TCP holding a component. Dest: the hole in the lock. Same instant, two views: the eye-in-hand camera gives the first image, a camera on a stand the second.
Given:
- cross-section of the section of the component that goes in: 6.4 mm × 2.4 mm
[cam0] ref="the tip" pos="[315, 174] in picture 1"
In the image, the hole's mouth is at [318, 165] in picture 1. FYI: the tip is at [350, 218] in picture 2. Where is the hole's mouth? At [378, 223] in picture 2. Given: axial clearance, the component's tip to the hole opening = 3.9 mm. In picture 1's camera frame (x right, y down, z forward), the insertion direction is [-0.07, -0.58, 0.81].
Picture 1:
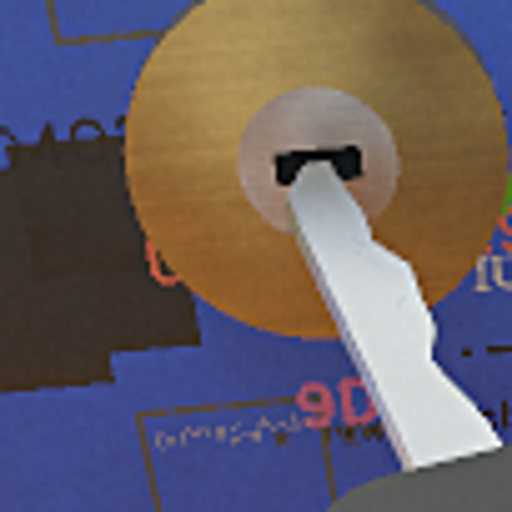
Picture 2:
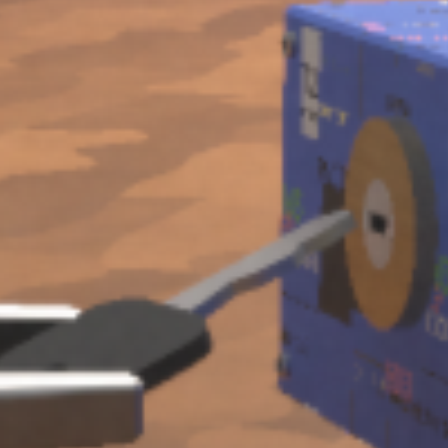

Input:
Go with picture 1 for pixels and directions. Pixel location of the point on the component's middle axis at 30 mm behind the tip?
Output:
[457, 463]

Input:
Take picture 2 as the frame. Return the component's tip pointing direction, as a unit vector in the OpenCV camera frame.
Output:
[0.86, -0.44, 0.28]

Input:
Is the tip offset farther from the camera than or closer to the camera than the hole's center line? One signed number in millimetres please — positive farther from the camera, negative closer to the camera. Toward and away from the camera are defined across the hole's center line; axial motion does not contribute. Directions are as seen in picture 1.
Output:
-1

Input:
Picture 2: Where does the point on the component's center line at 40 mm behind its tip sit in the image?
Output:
[121, 346]

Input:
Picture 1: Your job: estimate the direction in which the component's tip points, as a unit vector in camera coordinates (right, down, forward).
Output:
[-0.38, -0.77, 0.51]

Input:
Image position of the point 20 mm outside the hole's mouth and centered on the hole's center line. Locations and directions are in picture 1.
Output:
[312, 273]

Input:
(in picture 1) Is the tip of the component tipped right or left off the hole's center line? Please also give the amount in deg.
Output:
left, 21 degrees

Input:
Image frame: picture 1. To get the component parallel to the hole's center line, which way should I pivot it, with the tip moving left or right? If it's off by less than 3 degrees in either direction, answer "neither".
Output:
right

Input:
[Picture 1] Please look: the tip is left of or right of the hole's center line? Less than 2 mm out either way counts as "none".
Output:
none

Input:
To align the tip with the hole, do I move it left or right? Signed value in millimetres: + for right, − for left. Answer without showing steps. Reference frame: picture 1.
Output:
0

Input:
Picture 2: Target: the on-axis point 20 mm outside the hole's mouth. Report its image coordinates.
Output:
[236, 228]

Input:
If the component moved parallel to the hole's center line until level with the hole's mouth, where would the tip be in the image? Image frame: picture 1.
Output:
[316, 155]

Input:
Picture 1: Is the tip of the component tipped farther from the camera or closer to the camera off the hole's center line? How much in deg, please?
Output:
closer, 19 degrees

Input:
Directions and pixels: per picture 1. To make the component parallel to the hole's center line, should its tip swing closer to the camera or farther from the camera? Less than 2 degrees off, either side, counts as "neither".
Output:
farther

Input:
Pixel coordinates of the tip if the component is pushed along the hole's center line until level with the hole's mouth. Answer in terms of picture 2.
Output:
[378, 217]

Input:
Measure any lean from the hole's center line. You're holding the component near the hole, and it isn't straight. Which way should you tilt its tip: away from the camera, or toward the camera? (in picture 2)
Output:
toward

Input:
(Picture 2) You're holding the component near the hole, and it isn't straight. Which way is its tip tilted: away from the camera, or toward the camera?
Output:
away
